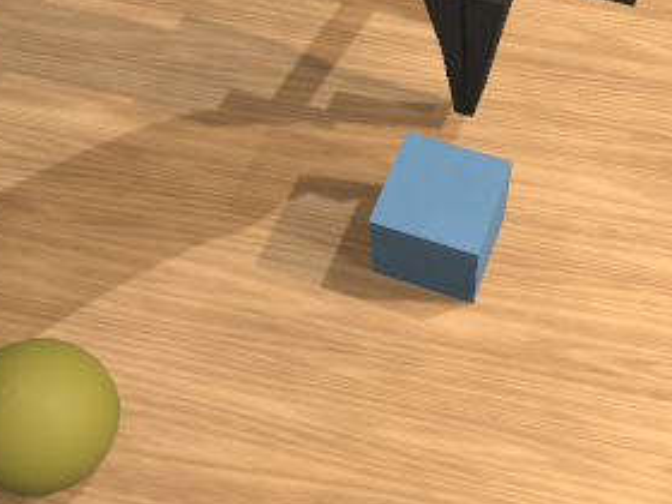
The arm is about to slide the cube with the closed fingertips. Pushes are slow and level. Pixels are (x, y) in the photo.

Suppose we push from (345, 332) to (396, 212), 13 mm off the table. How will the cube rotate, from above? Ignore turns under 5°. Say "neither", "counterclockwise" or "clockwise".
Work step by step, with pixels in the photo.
In the photo, it goes mostly up.
The center of mass is at (441, 218). Projected to the push's height, it's at (440, 228).
The push's line passes left of the center of mass.
Pushing up, left of the center of mass, turns it clockwise.
Answer: clockwise
